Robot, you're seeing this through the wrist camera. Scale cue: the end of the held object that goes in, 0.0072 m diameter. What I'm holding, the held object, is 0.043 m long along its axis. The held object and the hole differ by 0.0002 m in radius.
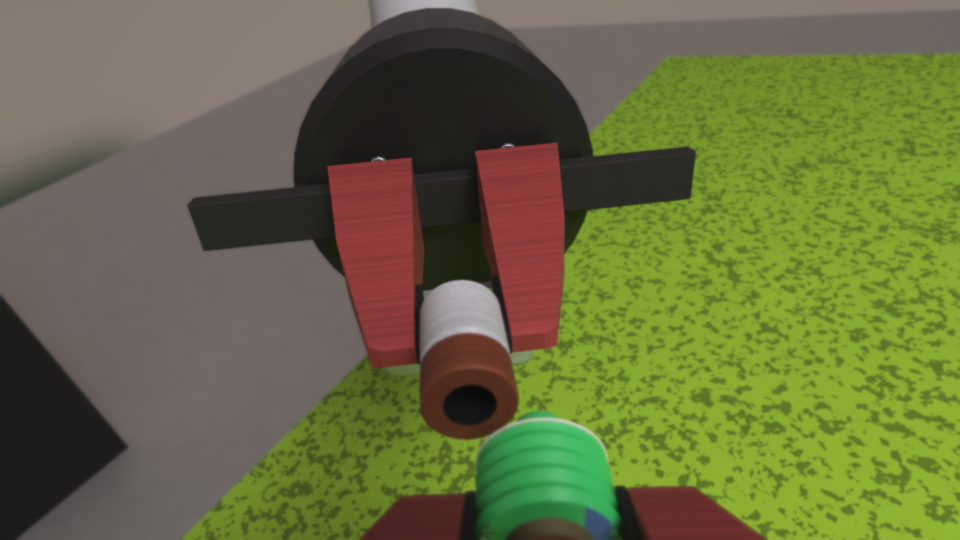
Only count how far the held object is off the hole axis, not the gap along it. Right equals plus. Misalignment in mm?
8.9 mm
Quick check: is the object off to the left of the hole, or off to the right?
It's off to the right.
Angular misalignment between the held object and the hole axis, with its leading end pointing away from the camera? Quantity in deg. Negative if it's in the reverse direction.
-0.1
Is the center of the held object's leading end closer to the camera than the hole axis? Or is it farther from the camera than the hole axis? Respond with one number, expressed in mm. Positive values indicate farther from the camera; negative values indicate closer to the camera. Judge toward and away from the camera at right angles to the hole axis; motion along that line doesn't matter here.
5.5
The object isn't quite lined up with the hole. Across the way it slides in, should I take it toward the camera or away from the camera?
toward
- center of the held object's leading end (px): [537, 428]
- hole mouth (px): [469, 405]
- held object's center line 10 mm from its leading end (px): [543, 487]
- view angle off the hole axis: 43.2 degrees
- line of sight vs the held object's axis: 46.3 degrees
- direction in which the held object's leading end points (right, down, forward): [0.02, -0.51, 0.86]
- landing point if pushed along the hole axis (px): [536, 422]
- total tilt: 6.1 degrees
